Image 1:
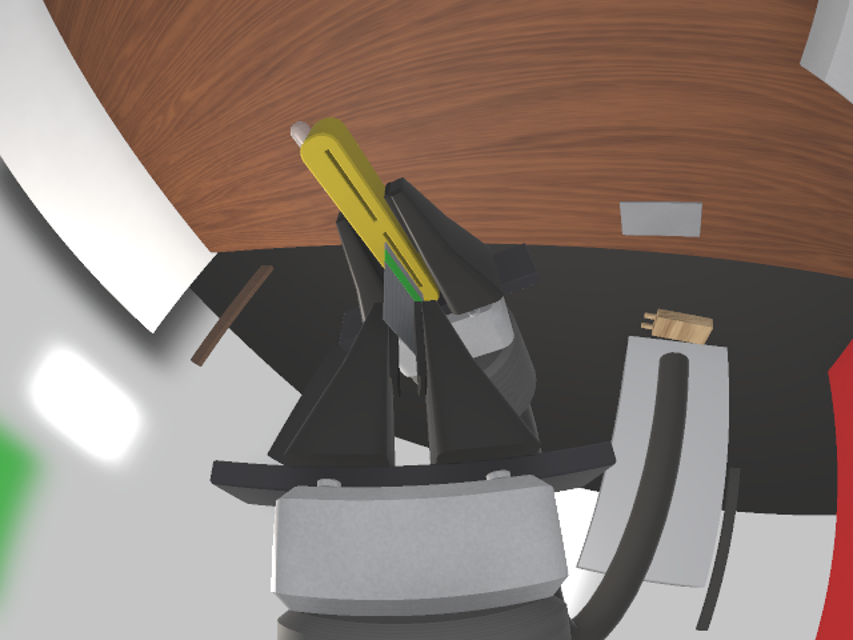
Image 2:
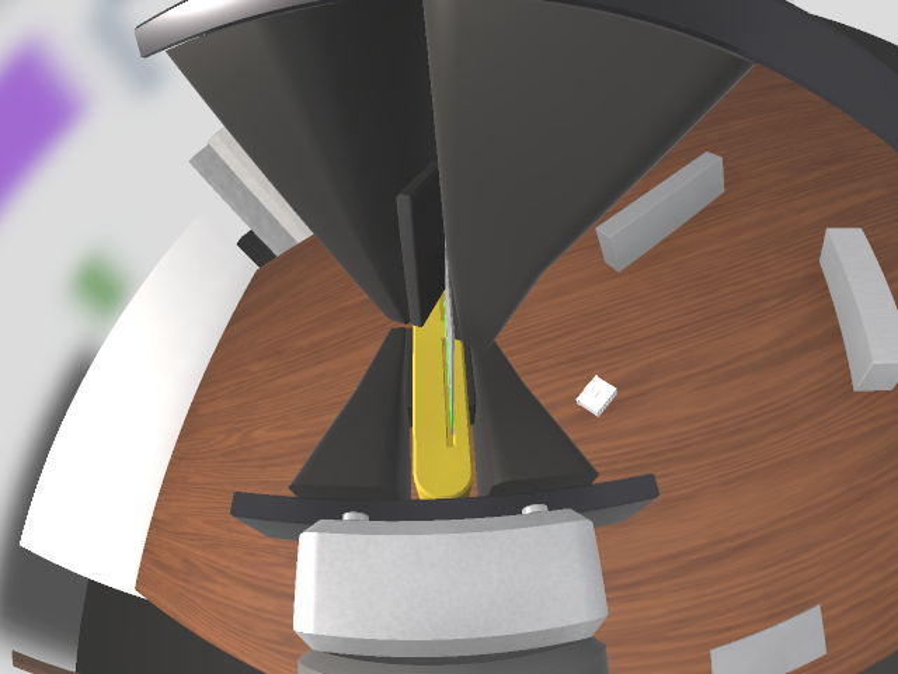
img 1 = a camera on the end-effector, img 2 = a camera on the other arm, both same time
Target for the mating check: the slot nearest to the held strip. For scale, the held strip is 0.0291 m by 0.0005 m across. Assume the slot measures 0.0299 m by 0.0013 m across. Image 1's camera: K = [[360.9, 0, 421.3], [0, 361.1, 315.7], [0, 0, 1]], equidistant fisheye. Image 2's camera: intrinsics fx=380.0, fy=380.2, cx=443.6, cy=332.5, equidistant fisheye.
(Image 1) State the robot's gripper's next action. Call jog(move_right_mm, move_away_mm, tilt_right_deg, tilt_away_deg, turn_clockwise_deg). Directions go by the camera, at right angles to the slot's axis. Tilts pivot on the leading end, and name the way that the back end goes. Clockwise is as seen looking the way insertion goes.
jog(-0.2, 0.1, 0, 0, 0)
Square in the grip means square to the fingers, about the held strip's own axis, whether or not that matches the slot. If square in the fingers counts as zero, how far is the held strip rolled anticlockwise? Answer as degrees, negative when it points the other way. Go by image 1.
25.8
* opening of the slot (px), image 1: [404, 261]
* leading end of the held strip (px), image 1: [405, 270]
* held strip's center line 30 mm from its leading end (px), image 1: [408, 336]
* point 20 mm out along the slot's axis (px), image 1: [406, 301]
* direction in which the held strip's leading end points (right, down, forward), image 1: [-0.06, -0.76, 0.65]
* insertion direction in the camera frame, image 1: [-0.06, -0.76, 0.65]
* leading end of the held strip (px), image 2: [448, 376]
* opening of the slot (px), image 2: [447, 387]
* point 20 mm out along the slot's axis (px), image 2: [447, 335]
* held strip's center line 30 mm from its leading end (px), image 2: [447, 280]
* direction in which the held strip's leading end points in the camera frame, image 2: [0.01, 0.61, 0.79]
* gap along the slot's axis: 5 mm
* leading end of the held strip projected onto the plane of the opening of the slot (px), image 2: [448, 386]
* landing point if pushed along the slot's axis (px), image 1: [404, 261]
